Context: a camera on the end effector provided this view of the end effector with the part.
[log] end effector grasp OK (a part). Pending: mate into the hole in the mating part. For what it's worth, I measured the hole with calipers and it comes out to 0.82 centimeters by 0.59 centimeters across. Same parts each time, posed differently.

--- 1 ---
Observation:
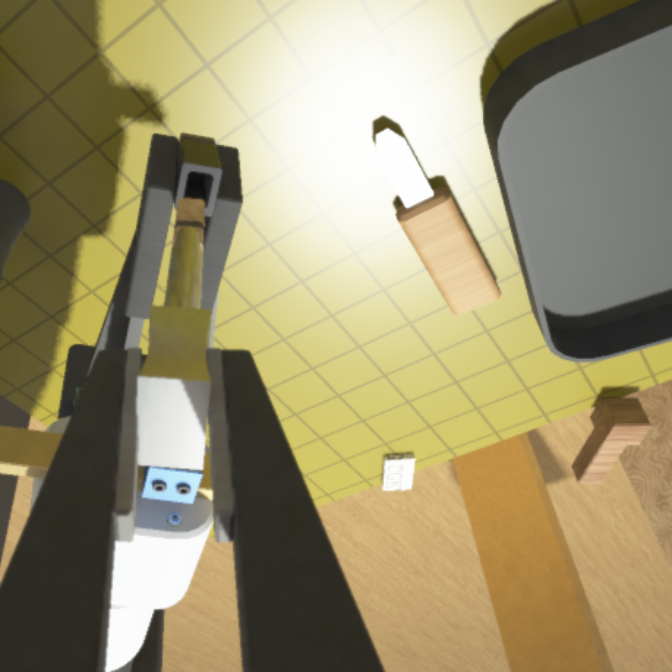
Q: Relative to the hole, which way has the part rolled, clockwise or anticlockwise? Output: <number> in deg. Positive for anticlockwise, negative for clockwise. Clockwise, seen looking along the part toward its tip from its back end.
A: 7.3

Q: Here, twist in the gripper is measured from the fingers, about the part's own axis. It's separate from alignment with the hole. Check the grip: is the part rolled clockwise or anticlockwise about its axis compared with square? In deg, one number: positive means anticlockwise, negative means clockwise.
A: -3.0
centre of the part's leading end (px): (190, 216)
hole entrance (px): (197, 190)
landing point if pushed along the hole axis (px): (188, 191)

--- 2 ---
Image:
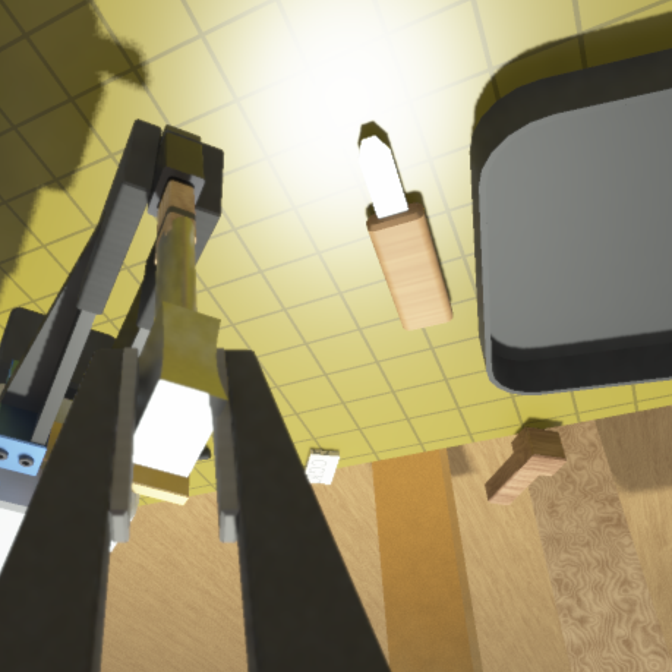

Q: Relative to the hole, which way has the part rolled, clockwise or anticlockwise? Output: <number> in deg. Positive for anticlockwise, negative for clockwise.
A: 0.0

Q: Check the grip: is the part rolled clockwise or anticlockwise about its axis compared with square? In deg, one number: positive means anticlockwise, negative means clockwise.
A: -20.3
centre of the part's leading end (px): (175, 200)
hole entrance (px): (175, 197)
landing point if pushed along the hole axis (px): (175, 196)

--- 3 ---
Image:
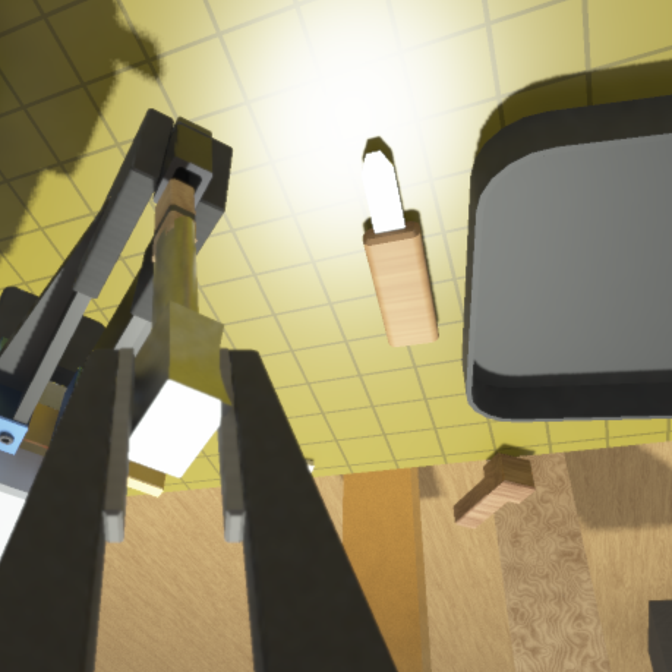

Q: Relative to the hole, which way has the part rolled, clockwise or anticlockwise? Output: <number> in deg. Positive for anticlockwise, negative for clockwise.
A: -2.0

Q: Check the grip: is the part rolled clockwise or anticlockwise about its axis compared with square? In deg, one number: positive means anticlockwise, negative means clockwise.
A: -27.4
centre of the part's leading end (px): (174, 198)
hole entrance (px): (182, 188)
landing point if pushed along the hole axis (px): (175, 189)

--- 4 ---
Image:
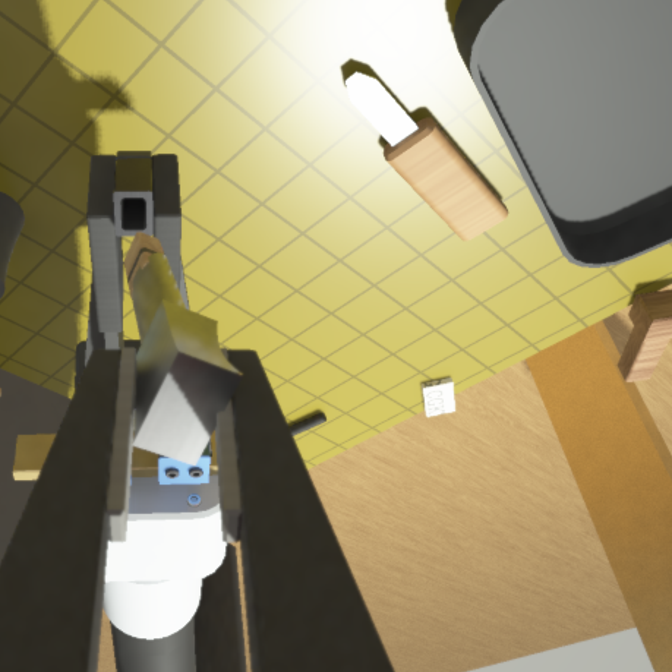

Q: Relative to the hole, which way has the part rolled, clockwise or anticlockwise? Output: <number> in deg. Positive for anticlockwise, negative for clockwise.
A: -25.6

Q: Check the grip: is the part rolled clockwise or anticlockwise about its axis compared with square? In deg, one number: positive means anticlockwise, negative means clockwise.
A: -24.7
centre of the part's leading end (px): (141, 251)
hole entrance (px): (133, 214)
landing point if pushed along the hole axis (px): (141, 214)

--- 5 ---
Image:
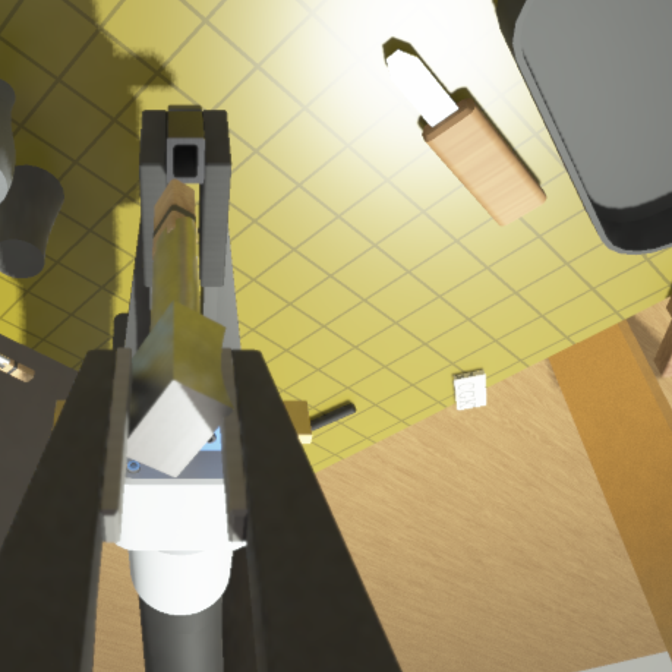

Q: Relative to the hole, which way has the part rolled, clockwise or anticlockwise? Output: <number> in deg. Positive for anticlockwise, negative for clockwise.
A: -31.1

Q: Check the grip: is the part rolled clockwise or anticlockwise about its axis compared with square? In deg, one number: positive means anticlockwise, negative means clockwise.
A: -31.1
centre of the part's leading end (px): (174, 198)
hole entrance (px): (185, 161)
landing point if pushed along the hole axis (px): (174, 150)

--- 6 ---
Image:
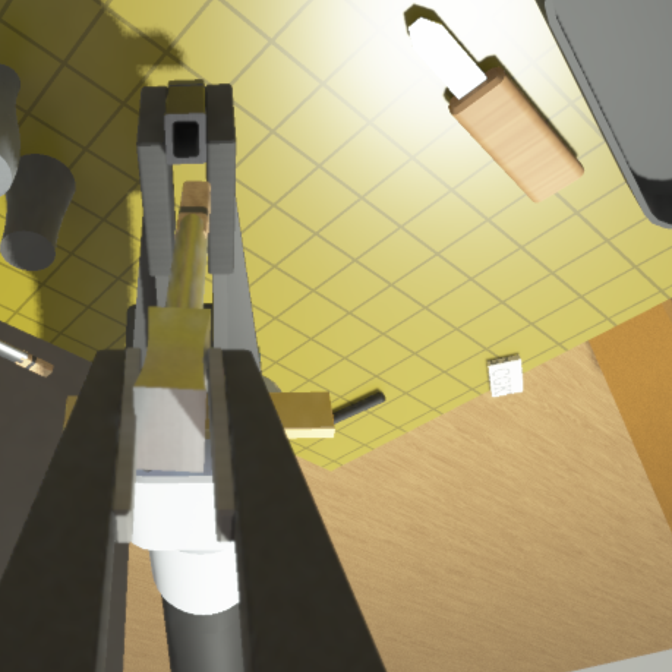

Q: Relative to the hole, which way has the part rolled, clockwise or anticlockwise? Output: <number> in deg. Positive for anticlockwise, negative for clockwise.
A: -2.4

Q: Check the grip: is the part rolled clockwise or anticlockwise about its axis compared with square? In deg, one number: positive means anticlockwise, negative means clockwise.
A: 0.0
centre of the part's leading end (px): (196, 198)
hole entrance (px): (185, 139)
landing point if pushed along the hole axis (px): (196, 164)

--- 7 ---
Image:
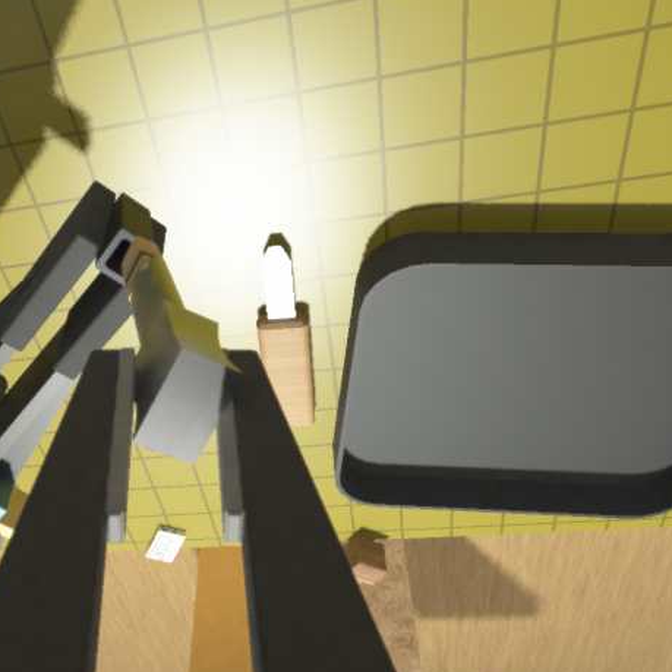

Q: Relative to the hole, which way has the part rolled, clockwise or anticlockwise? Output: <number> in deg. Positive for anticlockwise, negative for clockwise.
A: 8.4

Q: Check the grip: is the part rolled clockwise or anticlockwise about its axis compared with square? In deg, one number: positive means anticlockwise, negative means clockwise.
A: -26.7
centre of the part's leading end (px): (139, 256)
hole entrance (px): (124, 258)
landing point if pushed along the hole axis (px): (138, 241)

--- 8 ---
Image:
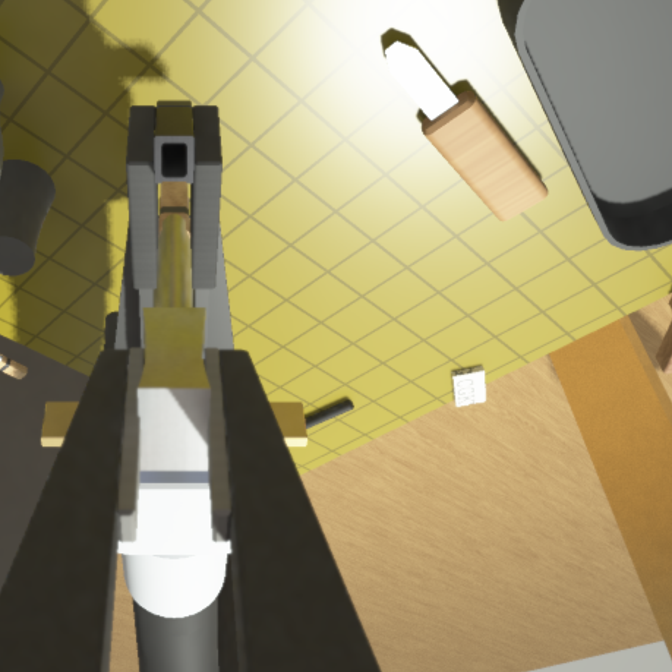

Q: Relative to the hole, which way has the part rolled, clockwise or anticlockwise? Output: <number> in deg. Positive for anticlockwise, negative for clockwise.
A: 0.0

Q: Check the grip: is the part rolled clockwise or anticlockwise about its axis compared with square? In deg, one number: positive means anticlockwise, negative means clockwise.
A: 0.0
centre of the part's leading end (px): (174, 198)
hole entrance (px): (174, 160)
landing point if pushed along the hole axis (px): (174, 160)
